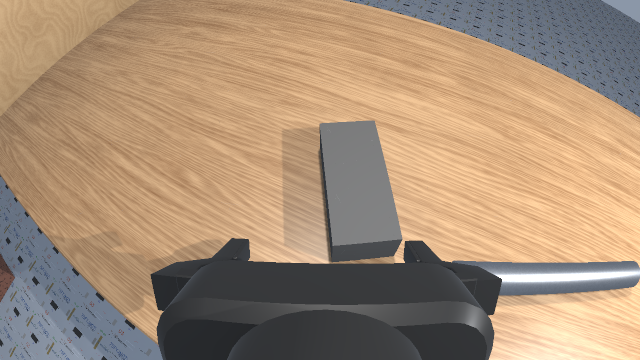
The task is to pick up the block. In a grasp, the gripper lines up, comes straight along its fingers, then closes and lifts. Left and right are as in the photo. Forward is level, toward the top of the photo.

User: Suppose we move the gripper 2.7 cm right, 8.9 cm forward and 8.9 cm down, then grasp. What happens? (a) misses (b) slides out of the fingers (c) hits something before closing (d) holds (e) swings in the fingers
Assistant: d

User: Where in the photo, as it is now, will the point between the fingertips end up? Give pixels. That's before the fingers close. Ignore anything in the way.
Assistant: (356, 191)

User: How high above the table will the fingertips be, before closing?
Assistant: 1.2 cm
